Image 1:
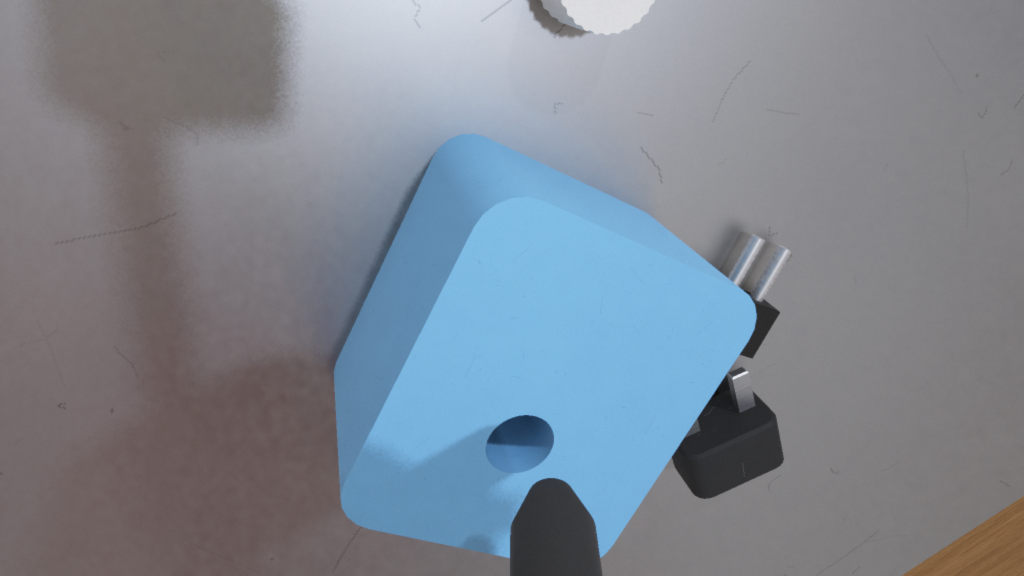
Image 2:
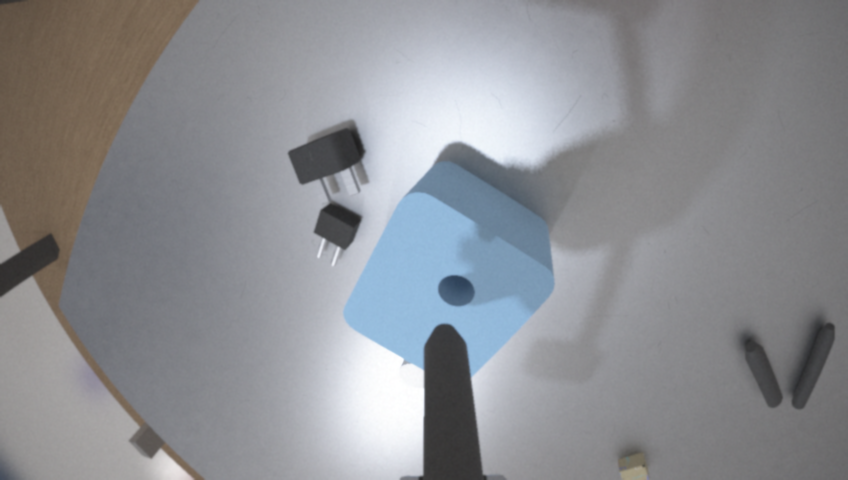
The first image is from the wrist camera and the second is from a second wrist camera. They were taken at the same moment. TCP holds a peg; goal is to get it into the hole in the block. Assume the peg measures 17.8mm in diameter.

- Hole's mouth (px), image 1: (520, 444)
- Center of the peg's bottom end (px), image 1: (550, 495)
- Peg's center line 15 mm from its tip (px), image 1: (554, 547)
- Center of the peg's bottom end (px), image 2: (444, 332)
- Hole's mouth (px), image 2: (456, 291)
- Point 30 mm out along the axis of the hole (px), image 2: (443, 330)
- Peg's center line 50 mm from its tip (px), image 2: (450, 427)
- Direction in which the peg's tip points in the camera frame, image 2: [0.00, -0.44, 0.90]
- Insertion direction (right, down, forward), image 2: [0.25, -0.43, 0.87]
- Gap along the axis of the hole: 25.1 mm
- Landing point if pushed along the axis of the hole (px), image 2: (455, 299)
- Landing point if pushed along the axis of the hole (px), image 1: (521, 428)
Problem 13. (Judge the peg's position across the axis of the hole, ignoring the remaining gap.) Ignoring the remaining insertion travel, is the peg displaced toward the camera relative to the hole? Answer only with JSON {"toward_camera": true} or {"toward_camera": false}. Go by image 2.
{"toward_camera": false}
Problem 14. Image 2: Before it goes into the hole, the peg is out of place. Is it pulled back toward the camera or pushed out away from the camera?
Pushed out
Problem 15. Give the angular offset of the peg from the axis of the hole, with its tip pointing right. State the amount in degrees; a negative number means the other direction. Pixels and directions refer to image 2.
-14
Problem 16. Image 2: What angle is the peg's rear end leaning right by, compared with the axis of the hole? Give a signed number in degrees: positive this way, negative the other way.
14
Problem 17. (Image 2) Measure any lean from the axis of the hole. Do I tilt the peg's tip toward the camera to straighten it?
Yes.
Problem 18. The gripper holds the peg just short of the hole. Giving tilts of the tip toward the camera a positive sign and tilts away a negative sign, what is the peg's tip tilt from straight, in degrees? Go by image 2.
-3°
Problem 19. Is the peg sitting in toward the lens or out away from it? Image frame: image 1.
in
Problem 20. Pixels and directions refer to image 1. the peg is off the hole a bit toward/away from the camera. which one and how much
toward, 4.7 mm
